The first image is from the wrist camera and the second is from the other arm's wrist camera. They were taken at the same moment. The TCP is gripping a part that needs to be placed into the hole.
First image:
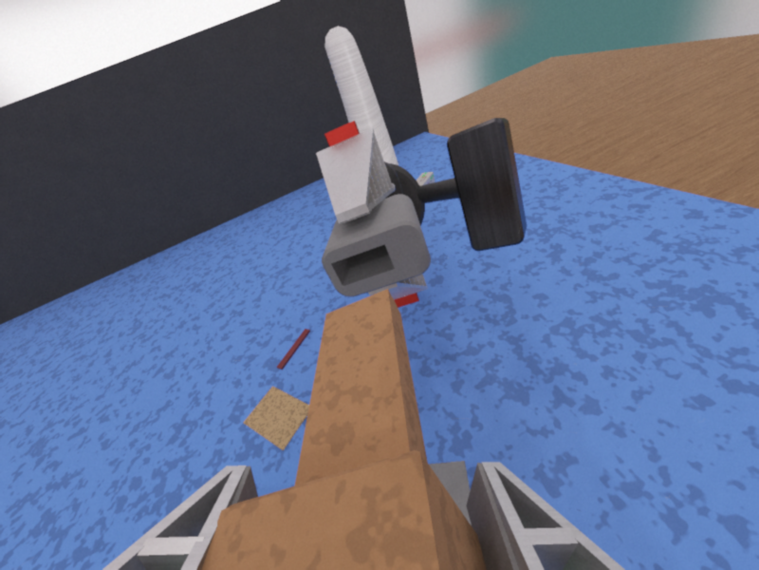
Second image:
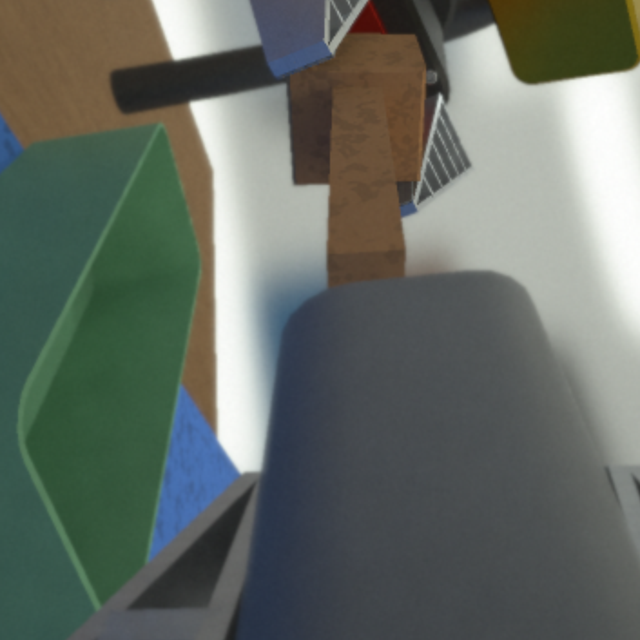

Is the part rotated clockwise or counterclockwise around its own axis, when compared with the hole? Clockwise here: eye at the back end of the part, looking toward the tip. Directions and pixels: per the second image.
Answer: Counterclockwise
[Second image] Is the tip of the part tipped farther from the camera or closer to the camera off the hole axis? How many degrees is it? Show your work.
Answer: Tip at (366, 311)
50 mm back along its center line: (358, 149)
If it were straight, that would be at (361, 158)
The difference has a component of 9.2 px closer to the camera
At about 3.86 px/mm, that's 9.2 / 3.86 = 2.4 mm
Its back end leans asin(2.4 / 50) = 3° that way, so its tip points farther from the camera
So: 3° farther
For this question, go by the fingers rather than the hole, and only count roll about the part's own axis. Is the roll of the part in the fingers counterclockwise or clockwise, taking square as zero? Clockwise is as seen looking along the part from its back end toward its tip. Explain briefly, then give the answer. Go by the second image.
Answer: Across its tip, its midline runs from (328, 315) to (403, 308)
Square in the fingers, that would run from (332, 326) to (400, 296)
So it's rolled about 26° counterclockwise
So: Counterclockwise
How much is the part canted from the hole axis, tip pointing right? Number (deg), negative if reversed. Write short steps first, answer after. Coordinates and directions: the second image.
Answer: Tip at (366, 311)
50 mm back along its center line: (358, 149)
If it were straight, that would be at (361, 158)
The difference has a component of 1.5 px left
At about 4.43 px/mm, that's 1.5 / 4.43 = 0.3 mm
Its back end leans asin(0.3 / 50) = 0° that way
So: 0
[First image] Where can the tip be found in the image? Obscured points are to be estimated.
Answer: (363, 313)
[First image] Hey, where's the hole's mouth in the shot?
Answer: (362, 266)
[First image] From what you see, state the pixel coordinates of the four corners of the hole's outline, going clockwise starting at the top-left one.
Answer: (330, 263), (384, 244), (394, 268), (342, 286)
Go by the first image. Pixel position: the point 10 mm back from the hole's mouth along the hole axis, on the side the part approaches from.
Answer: (361, 278)
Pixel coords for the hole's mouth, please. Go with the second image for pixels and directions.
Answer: (420, 456)
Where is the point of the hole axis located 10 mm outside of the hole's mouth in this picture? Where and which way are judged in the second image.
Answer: (412, 384)
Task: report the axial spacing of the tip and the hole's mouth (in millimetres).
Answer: 24.9
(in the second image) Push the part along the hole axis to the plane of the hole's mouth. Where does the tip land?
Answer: (372, 468)
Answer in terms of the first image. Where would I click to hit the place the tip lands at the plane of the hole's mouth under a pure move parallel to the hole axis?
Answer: (366, 277)
